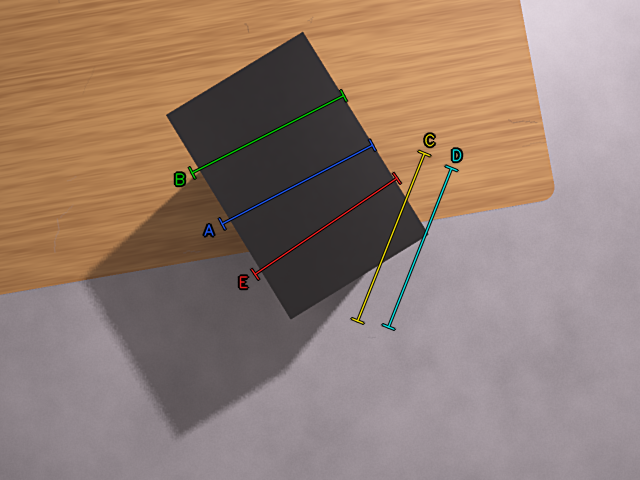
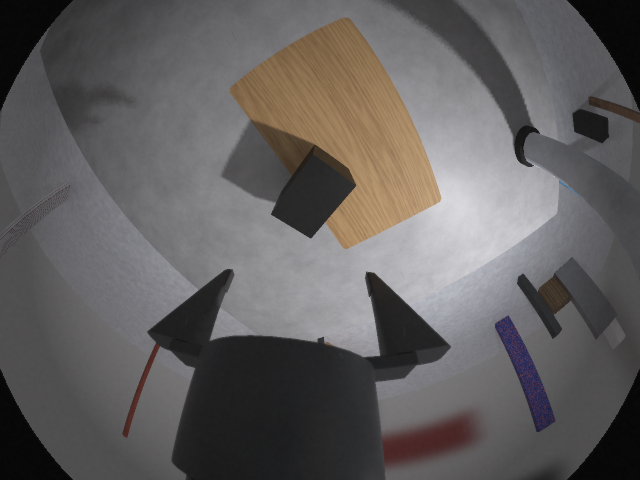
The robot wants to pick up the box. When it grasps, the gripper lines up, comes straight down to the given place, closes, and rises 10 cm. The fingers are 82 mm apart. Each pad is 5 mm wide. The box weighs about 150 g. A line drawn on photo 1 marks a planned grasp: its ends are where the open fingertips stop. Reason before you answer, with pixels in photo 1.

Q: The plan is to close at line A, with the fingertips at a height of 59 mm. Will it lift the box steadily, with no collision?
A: Open fingertips: (222, 223) and (372, 145)
Way in: clear.
The fingers overlap it by 25 mm from their tips.
Width at the pads: 68 mm
Once gripped, the pads press on it head-on.
Weight: about 150 g
Center of mass: (301, 188), 3 mm horizontally from the middle of where it's gripped
The pads can hold that.
Answer: Yes
